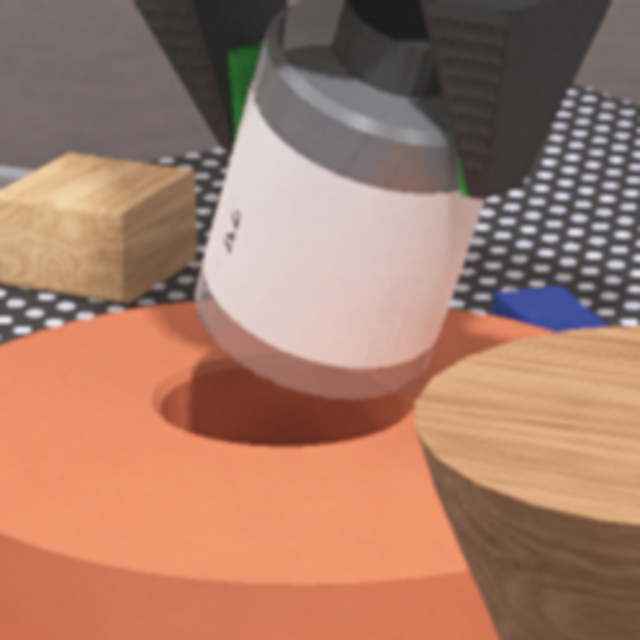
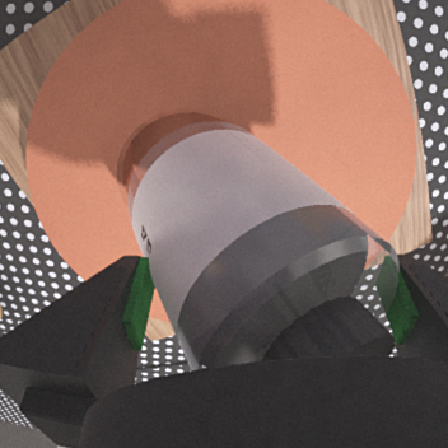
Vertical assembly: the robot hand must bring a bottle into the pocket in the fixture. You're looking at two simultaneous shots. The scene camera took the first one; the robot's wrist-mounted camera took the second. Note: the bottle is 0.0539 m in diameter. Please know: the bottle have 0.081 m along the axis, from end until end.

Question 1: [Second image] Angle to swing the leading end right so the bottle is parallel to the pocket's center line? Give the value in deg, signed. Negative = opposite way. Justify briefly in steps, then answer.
Leading end at (201, 192)
50 mm back along its center line: (272, 286)
If it were straight, that would be at (199, 297)
The difference has a component of 73.3 px right
At about 4.03 px/mm, that's 73.3 / 4.03 = 18.2 mm
Its rear end leans asin(18.2 / 50) = 21° that way, so its leading end points left
So: 21
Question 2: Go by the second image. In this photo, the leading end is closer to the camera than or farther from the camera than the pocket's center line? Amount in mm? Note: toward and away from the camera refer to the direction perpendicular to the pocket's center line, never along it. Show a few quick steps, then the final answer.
The second image: leading end at (201, 192), pocket at (189, 179)
The first image: leading end at (312, 327), pocket at (283, 398)
Let g be the gap along the axis, d the offset away from the second image's camera, and s the offset to the right in the second image
s ≈ 4.8 mm
In the second image it looks 4.0 mm out along the axis: 0.48 g + 0.88 d - 0.03 s = 4.0
In the first image it looks 15.5 mm out along the axis: 0.94 g - 0.22 d - 0.28 s = 15.5
Solving: g = 16.9 mm, d = -4.5 mm
So: Closer, 4.5 mm
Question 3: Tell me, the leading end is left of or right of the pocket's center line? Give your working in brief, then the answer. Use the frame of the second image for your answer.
Leading end at (201, 192), pocket at (189, 179)
Gap along the axis ≈ 17.0 mm
Pushed straight in, it lands at (202, 170)
Its miss has a component of 12.2 px right
Scale that way ≈ 2.52 px/mm
Offset = 12.2 / 2.52 = 4.8 mm
So: Right
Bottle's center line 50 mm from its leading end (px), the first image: (370, 138)
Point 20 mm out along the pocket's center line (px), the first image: (282, 313)
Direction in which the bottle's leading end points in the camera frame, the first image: [-0.28, 0.70, 0.65]
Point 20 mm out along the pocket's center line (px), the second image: (186, 207)
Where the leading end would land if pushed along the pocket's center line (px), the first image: (312, 400)
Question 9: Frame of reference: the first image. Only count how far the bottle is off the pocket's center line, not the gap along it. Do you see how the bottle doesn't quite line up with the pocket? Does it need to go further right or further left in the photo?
It needs to go further left.
